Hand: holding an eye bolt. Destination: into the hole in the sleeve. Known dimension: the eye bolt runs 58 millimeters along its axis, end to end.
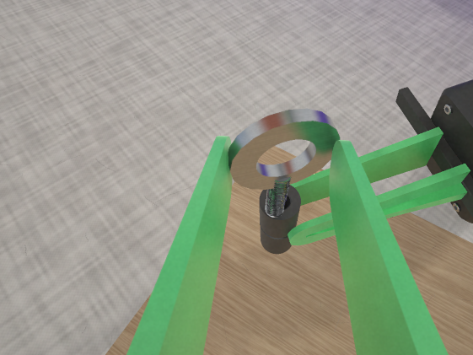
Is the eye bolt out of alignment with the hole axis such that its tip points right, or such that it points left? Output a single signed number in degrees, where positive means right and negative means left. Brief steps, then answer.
Tip at (274, 209)
50 mm back along its center line: (287, 135)
If it were straight, that would be at (278, 135)
The difference has a component of 8.8 px right
At about 3.47 px/mm, that's 8.8 / 3.47 = 2.5 mm
Its rear end leans asin(2.5 / 50) = 3° that way, so its tip points left
=> -3
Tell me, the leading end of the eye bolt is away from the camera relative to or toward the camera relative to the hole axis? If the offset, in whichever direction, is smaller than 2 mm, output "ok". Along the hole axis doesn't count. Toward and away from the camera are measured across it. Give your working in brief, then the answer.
Tip at (274, 209), hole at (280, 200)
Gap along the axis ≈ 3.5 mm
Pushed straight in, it lands at (274, 212)
Its miss has a component of 12.6 px toward the camera
Scale that way ≈ 2.11 px/mm
Offset = 12.6 / 2.11 = 6.0 mm
=> toward
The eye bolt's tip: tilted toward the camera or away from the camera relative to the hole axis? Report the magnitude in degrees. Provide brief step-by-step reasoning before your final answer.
If it were straight, the eye bolt would be seen about 25° from end-on
It's seen about 26° from end-on
Its rear end leans 26 - 25 = 1° away from the camera, so its tip points toward the camera
=> 1° toward
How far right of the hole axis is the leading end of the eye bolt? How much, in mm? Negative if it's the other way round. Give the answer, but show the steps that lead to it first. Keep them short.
Tip at (274, 209), hole at (280, 200)
Gap along the axis ≈ 3.5 mm
Pushed straight in, it lands at (274, 212)
Its miss has a component of 5.0 px left
Scale that way ≈ 2.33 px/mm
Offset = 5.0 / 2.33 = 2.1 mm
=> -2.1
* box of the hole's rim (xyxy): [269, 191, 290, 209]
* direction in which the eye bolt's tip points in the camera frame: [-0.08, 0.53, 0.84]
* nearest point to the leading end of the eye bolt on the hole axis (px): (280, 196)
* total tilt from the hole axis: 3°
